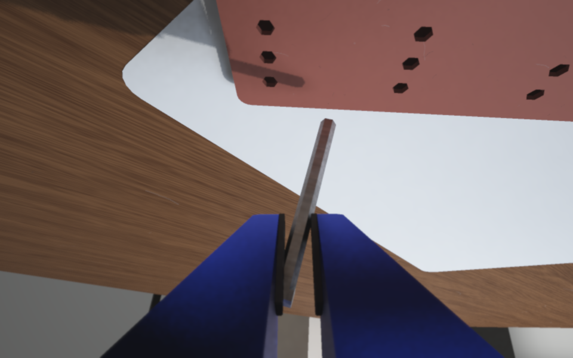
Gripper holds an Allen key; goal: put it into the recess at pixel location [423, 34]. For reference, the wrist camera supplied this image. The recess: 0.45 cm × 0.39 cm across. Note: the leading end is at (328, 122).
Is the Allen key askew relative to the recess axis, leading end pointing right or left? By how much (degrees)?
11° right
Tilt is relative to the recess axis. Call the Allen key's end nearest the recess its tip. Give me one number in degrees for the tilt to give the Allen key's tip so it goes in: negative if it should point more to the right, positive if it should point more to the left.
+11°
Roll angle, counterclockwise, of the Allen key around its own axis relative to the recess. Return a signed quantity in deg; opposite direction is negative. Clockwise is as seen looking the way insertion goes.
1
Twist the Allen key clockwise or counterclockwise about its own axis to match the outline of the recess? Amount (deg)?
1° clockwise
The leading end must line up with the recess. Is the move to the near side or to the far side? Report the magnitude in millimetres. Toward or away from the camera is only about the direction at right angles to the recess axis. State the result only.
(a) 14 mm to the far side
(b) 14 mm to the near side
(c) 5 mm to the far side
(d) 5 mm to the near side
b
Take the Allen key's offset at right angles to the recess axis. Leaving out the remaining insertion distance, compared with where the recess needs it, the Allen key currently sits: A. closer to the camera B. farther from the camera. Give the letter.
B
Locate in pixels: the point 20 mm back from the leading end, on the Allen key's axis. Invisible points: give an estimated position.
(311, 186)
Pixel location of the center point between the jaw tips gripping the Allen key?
(297, 219)
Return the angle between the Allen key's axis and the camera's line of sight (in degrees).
51
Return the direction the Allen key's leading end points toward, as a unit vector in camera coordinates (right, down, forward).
[0.26, -0.85, 0.46]
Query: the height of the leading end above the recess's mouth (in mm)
11
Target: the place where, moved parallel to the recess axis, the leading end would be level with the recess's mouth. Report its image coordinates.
(329, 91)
